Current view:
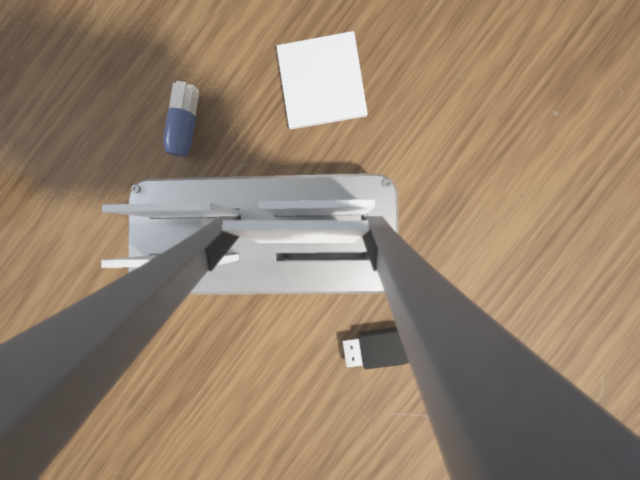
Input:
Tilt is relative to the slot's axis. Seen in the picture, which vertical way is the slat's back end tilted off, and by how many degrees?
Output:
Up, 6°
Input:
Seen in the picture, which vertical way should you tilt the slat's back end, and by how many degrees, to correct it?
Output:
Down, 6°
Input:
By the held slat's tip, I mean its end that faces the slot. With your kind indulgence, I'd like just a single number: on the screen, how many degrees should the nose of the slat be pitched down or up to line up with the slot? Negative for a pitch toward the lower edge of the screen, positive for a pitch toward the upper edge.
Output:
+6°
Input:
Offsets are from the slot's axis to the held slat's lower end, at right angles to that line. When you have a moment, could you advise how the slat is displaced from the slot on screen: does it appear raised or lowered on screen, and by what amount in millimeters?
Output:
Raised, 8.1 mm
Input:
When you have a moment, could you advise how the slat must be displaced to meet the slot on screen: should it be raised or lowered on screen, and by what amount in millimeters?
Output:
Lowered, 8.1 mm
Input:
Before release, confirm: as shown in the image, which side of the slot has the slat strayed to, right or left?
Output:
Left
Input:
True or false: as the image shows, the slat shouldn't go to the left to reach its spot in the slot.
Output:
True
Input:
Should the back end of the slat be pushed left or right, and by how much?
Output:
Left, 3°
